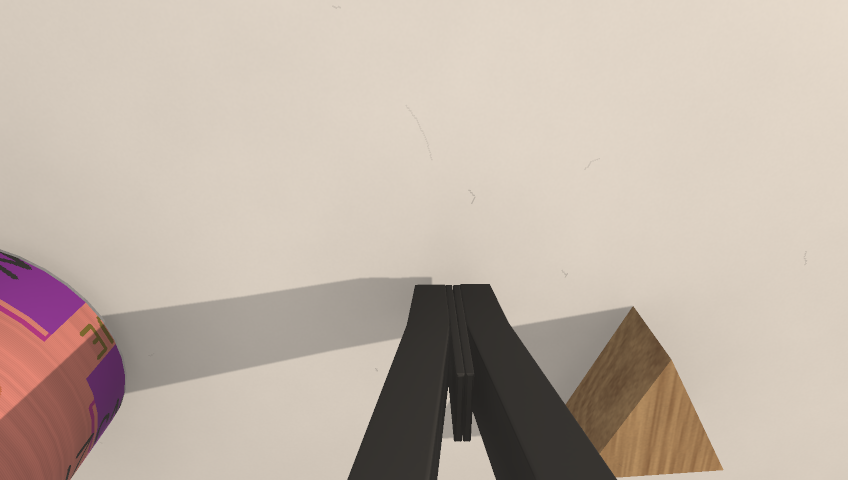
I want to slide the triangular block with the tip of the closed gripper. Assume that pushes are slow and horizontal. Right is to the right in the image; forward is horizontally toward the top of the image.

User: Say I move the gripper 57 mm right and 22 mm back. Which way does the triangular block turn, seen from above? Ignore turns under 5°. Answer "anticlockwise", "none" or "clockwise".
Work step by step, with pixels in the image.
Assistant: The push goes from (451, 314) to (646, 376).
In the image, it goes mostly right.
The center of mass is at (639, 407). Projected to the push's height, it's at (634, 398).
The push's line passes above the center of mass.
Pushing right, above the center of mass, turns it clockwise.
Answer: clockwise
